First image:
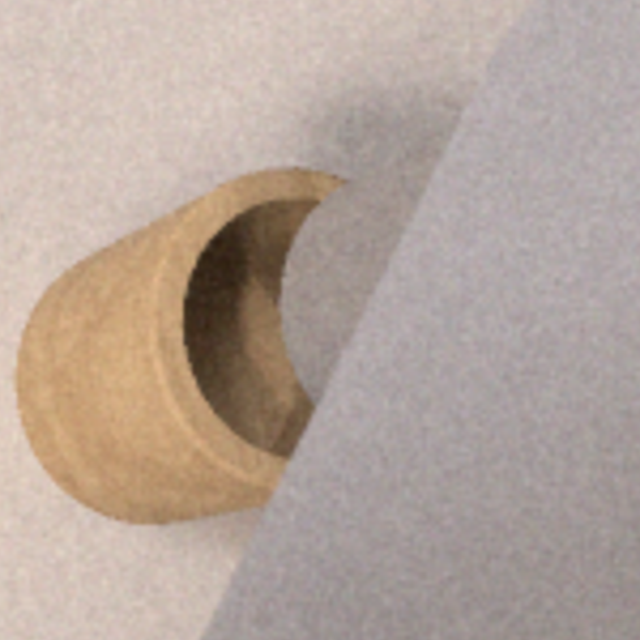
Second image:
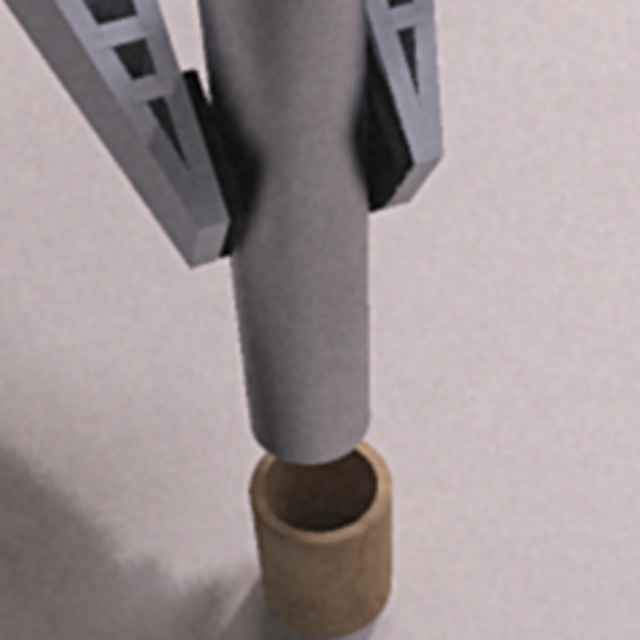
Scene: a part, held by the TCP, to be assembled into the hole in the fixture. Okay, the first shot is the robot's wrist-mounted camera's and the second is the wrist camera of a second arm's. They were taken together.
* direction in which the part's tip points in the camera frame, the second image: [0.07, 0.64, 0.76]
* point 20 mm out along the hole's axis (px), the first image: (446, 278)
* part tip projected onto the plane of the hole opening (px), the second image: (314, 480)
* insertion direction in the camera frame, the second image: [0.07, 0.61, 0.79]
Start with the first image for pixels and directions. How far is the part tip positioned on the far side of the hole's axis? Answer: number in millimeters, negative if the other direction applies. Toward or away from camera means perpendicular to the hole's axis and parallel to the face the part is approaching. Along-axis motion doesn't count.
-0.5
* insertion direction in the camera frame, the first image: [-0.49, 0.26, 0.83]
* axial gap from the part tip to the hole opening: 15.9 mm
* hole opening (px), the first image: (306, 327)
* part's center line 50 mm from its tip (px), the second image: (291, 141)
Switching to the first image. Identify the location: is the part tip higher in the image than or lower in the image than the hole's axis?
lower
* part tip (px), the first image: (413, 310)
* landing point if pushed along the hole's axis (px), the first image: (305, 346)
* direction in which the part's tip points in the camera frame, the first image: [-0.47, 0.23, 0.86]
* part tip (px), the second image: (310, 417)
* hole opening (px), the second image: (320, 485)
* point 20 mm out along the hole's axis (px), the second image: (314, 405)
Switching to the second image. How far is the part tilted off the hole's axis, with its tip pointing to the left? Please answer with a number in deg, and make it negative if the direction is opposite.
0
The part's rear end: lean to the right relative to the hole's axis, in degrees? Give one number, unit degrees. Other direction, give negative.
0
